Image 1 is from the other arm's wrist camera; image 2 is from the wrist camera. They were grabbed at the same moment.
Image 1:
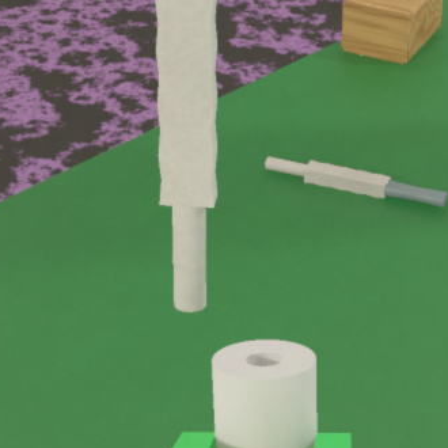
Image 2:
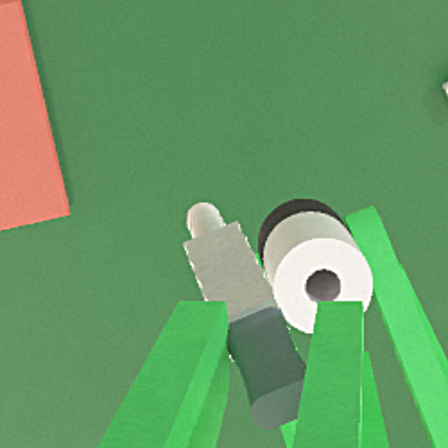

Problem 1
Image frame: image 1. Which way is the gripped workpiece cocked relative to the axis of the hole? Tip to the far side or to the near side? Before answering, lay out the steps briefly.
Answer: Tip at (190, 305)
30 mm back along its center line: (187, 62)
If it were straight, that would be at (177, 59)
The difference has a component of 3.0 px to the near side
At about 1.45 px/mm, that's 3.0 / 1.45 = 2.1 mm
Its rear end leans asin(2.1 / 30) = 4° that way, so its tip points to the far side
Final answer: far side

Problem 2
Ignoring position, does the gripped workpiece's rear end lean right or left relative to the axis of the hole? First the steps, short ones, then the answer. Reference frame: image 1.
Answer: Tip at (190, 305)
30 mm back along its center line: (187, 62)
If it were straight, that would be at (177, 59)
The difference has a component of 10.5 px right
At about 8.85 px/mm, that's 10.5 / 8.85 = 1.2 mm
Its rear end leans asin(1.2 / 30) = 2° that way, so its tip points left
Final answer: right

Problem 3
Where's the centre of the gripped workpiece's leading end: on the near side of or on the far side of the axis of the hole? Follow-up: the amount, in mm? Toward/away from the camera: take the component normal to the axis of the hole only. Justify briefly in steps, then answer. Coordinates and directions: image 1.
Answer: Image 1: tip at (190, 305), hole at (264, 358)
Image 2: tip at (203, 218), hole at (323, 286)
Let g be the gap along the axis, d the offset away from image 1's camera, and s the offset to the right in image 1
s ≈ -8.5 mm
In image 1 it looks 6.8 mm out along the axis: 0.92 g + 0.38 d + 0.01 s = 6.8
In image 2 it looks -13.0 mm out along the axis: 0.28 g - 0.96 d - 0.05 s = -13.0
Solving: g = 1.5 mm, d = 14.4 mm
Final answer: far side, 14.4 mm
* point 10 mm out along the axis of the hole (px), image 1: (261, 276)
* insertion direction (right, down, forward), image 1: [0.00, 0.91, 0.40]
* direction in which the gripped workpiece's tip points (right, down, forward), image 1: [-0.05, 0.89, 0.46]
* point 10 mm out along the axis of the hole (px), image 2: (333, 309)
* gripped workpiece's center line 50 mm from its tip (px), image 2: (269, 364)
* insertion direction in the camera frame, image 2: [-0.16, -0.25, 0.95]
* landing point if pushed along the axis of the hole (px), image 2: (202, 215)
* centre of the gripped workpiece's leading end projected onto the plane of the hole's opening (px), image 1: (190, 317)

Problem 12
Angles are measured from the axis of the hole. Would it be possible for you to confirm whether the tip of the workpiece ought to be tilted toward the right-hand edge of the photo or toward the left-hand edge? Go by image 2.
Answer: It ought to be tilted toward the right-hand edge.

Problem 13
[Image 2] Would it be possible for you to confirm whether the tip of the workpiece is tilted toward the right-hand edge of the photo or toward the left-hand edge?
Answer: It is tilted toward the left-hand edge.
